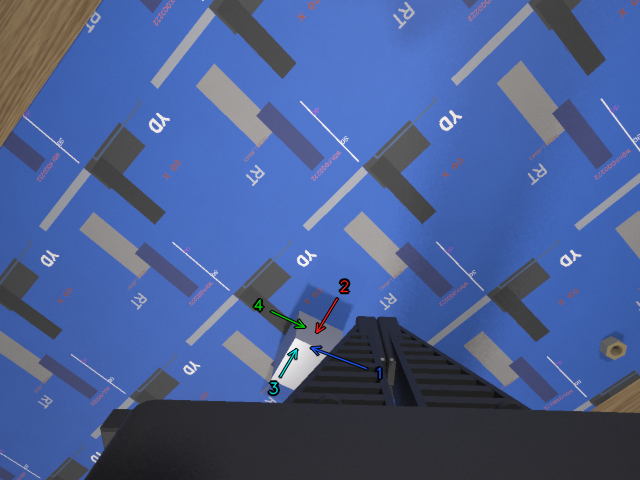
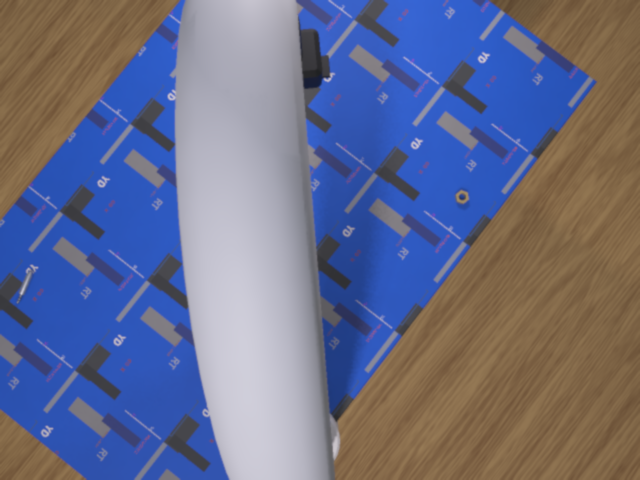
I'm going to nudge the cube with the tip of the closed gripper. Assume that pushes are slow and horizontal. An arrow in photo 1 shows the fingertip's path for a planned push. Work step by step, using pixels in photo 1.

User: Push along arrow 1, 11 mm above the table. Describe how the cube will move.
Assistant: Center of mass: (308, 354)
Path: (366, 368) to (311, 348)
The line of the push goes through the center of mass.
That leaves almost no lever to turn it.
Answer: It slides along with almost no turn.
